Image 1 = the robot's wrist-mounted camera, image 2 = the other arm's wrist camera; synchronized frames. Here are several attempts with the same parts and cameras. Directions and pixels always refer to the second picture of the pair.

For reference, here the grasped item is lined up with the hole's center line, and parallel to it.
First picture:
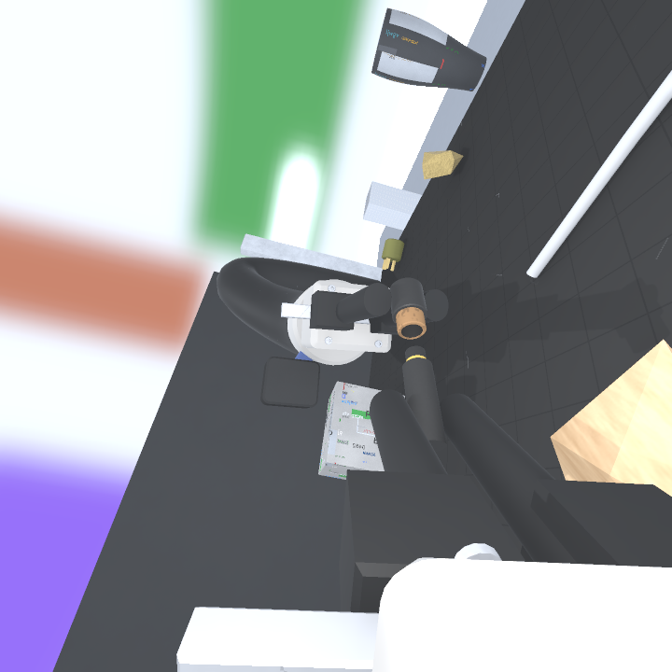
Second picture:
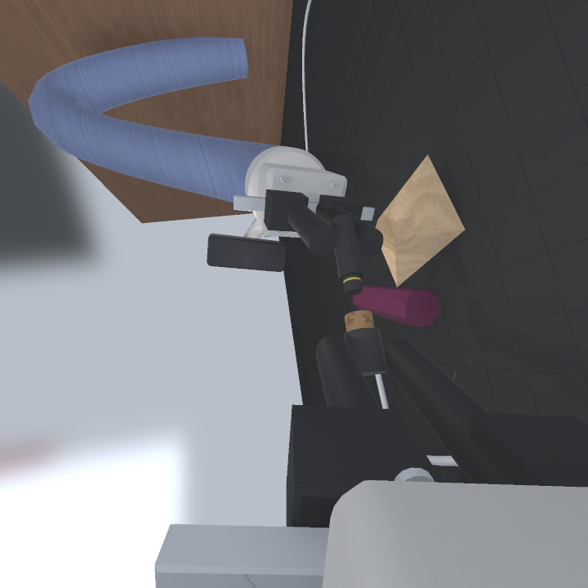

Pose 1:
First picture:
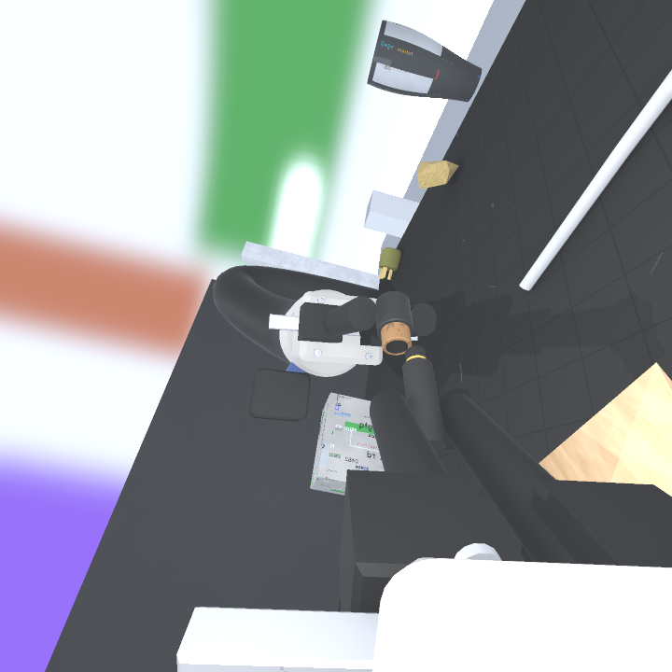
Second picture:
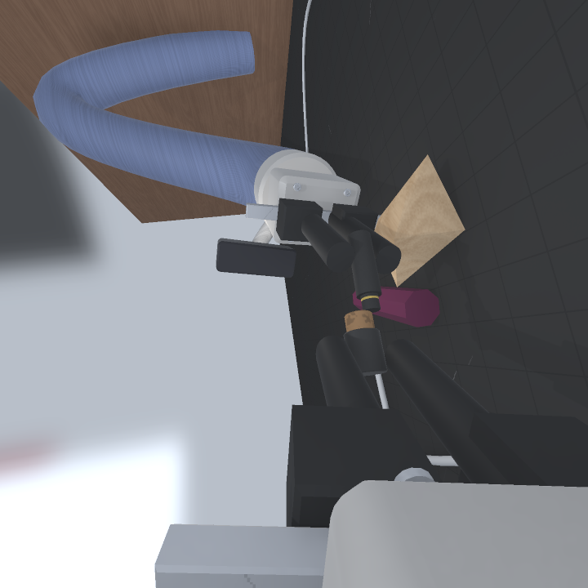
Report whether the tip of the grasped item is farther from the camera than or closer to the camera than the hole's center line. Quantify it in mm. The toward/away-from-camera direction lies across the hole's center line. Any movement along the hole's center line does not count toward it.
farther, 3.3 mm
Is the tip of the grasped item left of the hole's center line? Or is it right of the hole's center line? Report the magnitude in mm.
right, 5.8 mm
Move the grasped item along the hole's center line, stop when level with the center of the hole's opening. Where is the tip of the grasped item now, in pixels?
[372, 314]
